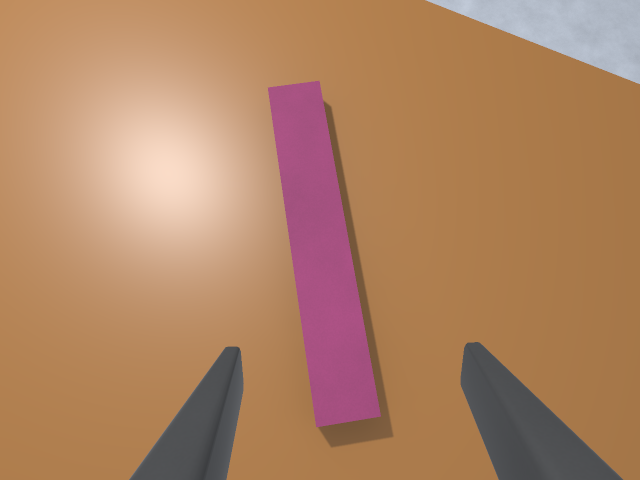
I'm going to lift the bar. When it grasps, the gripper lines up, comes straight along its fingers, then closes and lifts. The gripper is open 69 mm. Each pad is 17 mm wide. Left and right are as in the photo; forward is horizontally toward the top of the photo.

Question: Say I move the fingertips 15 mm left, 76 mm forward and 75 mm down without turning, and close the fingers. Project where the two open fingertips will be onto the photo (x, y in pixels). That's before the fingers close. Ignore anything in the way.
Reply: [242, 221] and [376, 219]

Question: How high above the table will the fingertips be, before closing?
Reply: 15 mm

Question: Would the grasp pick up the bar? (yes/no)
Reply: yes

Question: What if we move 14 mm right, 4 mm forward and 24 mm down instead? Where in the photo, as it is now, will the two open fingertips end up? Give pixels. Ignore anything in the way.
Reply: [292, 359] and [481, 355]

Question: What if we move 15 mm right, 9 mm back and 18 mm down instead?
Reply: [292, 395] and [491, 392]

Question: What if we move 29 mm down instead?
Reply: [254, 371] and [439, 368]

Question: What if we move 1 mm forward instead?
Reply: [242, 363] and [461, 359]

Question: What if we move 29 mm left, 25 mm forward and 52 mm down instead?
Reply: [196, 313] and [355, 311]

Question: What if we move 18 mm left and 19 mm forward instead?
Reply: [190, 307] and [402, 303]

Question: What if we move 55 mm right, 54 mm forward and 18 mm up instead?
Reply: [417, 186] and [637, 182]
